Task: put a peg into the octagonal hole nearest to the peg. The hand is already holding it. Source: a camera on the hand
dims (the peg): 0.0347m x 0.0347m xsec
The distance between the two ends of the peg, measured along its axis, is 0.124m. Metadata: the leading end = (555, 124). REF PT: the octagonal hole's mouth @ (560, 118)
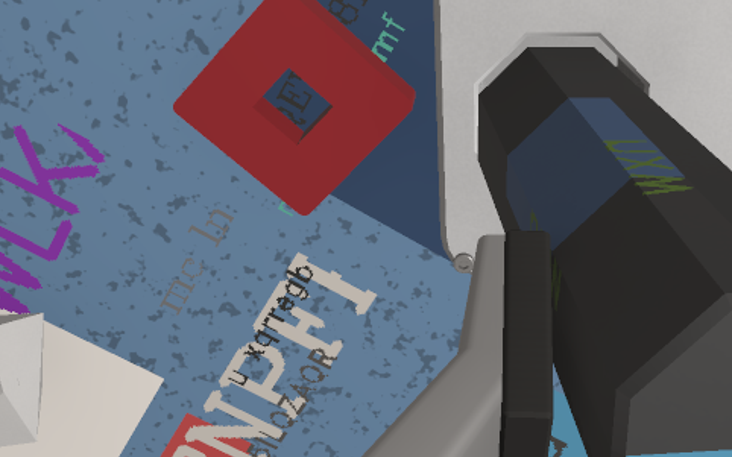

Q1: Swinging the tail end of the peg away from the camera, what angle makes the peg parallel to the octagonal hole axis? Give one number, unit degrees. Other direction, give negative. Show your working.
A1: Leading end at (555, 124)
50 mm back along its center line: (609, 203)
If it were straight, that would be at (569, 221)
The difference has a component of 10.6 px toward the camera
At about 5.23 px/mm, that's 10.6 / 5.23 = 2.0 mm
Its tail end leans asin(2.0 / 50) = 2° that way, so its leading end points away from the camera
So: 2

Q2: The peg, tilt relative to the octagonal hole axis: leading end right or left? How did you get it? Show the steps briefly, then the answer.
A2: Leading end at (555, 124)
50 mm back along its center line: (609, 203)
If it were straight, that would be at (569, 221)
The difference has a component of 41.8 px right
At about 5.8 px/mm, that's 41.8 / 5.8 = 7.2 mm
Its tail end leans asin(7.2 / 50) = 8° that way, so its leading end points left
So: Left

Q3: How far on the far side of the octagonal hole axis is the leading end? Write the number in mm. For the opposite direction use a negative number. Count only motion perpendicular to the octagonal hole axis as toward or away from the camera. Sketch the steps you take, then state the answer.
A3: Leading end at (555, 124), octagonal hole at (560, 118)
Gap along the axis ≈ 4.4 mm
Pushed straight in, it lands at (554, 118)
Its miss has a component of 1.2 px toward the camera
Scale that way ≈ 4.25 px/mm
Offset = 1.2 / 4.25 = 0.3 mm
So: -0.3

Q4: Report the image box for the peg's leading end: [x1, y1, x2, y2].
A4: [482, 51, 628, 194]

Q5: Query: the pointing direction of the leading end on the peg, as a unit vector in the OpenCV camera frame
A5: [-0.14, -0.37, 0.92]
